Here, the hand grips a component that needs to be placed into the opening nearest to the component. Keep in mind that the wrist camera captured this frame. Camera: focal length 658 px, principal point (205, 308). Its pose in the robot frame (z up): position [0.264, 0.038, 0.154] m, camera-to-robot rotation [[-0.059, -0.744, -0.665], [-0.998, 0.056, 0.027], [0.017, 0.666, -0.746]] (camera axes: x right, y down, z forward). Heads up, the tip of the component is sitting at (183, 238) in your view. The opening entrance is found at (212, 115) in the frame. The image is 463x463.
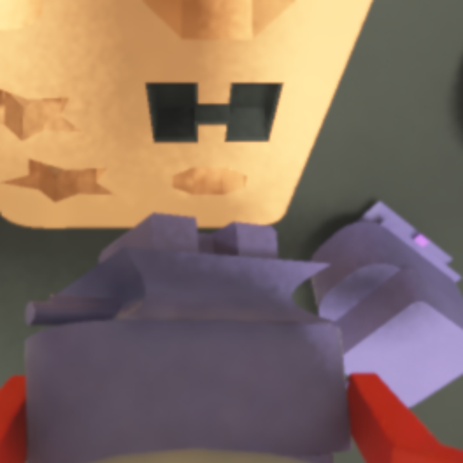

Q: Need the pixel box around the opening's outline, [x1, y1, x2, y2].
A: [150, 84, 279, 141]
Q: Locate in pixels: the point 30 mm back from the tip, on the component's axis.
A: (193, 397)
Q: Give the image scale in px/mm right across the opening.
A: 4.7
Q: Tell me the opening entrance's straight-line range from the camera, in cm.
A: 14.5 cm
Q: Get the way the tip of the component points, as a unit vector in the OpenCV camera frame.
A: [-0.07, -0.98, 0.18]
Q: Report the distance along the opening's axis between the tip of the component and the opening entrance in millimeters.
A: 29.5 mm
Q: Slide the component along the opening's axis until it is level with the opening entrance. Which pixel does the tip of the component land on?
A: (183, 94)
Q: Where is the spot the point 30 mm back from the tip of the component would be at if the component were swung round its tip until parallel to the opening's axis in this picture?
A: (184, 397)
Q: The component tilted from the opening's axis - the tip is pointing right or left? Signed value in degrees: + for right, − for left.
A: -3
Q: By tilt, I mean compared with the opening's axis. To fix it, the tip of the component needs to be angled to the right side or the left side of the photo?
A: It needs to be angled to the right side.
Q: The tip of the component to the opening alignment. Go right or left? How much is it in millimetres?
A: Right, 6.0 mm
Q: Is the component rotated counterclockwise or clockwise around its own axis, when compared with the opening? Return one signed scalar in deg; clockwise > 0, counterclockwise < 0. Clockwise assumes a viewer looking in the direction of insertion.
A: 28
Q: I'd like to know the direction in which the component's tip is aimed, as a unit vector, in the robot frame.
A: [0.61, 0.02, -0.79]
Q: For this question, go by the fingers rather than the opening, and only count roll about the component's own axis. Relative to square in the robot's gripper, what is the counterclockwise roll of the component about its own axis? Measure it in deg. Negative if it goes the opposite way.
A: -28
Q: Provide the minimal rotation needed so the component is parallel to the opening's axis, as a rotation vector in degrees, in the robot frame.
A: [-3, 0, -2]
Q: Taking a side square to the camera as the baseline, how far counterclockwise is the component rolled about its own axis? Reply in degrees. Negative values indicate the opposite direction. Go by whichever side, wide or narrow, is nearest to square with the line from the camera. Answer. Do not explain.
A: -28
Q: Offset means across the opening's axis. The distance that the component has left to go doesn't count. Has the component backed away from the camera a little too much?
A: No
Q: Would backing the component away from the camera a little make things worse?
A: No
